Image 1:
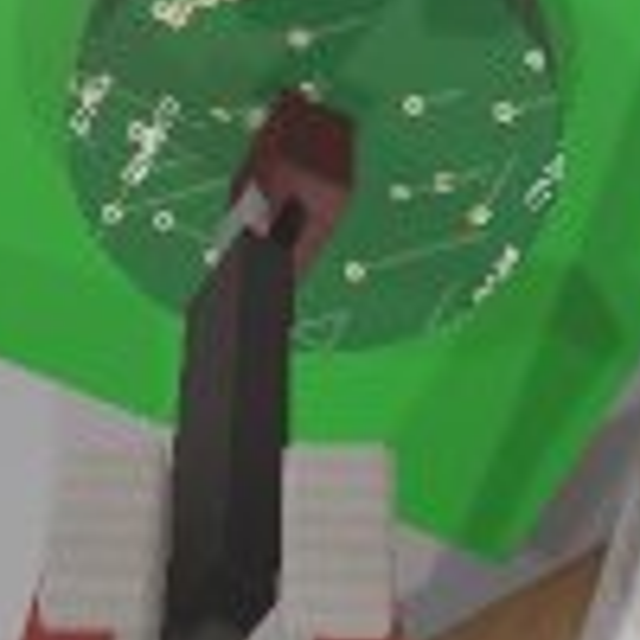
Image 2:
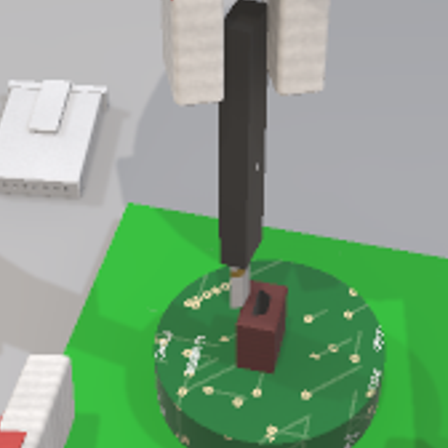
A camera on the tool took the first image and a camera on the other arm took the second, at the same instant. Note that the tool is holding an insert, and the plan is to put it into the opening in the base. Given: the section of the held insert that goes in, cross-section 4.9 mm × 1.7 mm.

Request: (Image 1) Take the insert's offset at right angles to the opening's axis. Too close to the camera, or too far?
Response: Too close.
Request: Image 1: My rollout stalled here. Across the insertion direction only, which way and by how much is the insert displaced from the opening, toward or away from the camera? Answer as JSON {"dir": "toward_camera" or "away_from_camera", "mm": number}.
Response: {"dir": "toward_camera", "mm": 1.2}
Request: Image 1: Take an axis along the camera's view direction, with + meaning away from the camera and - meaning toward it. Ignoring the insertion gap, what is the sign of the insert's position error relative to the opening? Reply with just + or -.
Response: -
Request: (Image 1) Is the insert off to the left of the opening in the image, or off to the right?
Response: It's off to the left.
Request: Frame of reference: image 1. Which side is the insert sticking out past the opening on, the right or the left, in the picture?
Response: left
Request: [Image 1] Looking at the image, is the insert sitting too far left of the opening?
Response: Yes
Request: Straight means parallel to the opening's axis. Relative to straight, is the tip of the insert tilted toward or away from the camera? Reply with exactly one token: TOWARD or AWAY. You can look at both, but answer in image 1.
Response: AWAY
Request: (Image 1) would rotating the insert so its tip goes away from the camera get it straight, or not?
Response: no
